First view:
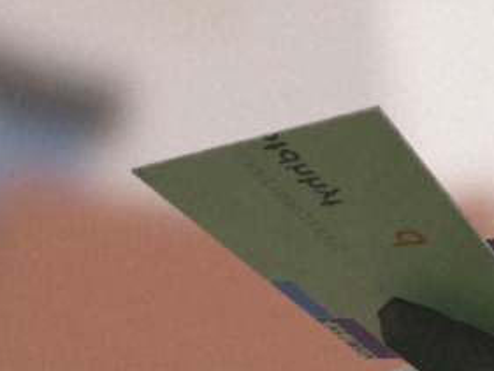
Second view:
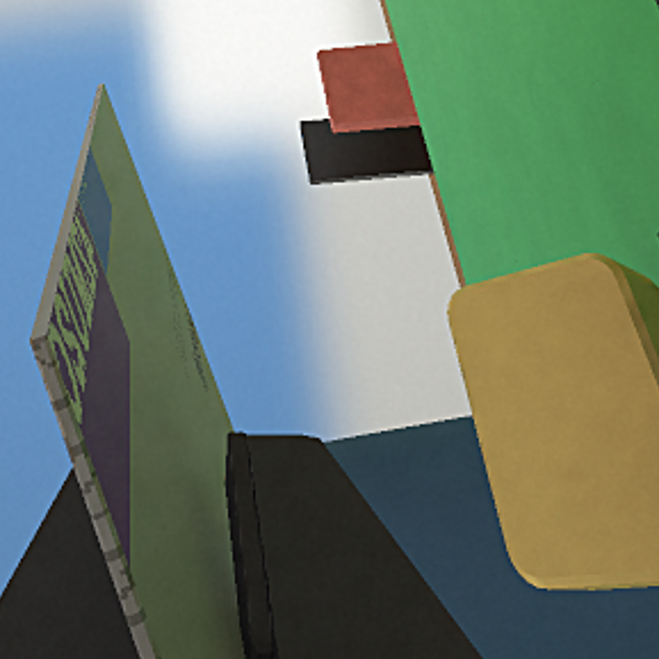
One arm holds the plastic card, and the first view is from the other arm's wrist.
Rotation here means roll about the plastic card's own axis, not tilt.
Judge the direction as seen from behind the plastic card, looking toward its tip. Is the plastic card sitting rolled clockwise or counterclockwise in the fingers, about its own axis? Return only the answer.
counterclockwise
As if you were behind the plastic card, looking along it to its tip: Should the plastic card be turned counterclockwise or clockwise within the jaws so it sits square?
clockwise
